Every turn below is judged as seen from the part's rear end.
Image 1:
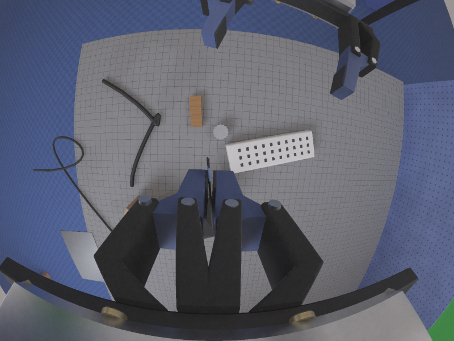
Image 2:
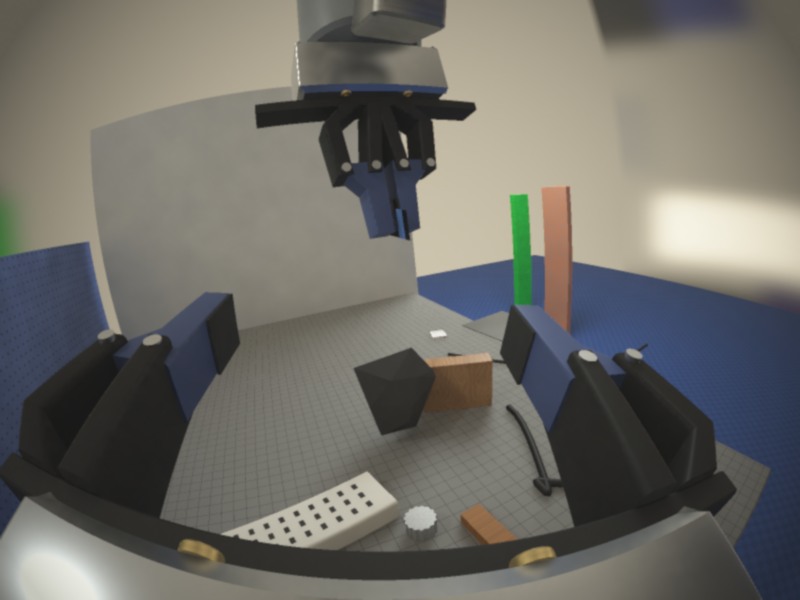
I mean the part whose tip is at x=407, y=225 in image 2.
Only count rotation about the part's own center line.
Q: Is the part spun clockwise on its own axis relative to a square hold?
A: Yes
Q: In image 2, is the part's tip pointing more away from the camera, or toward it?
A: Toward
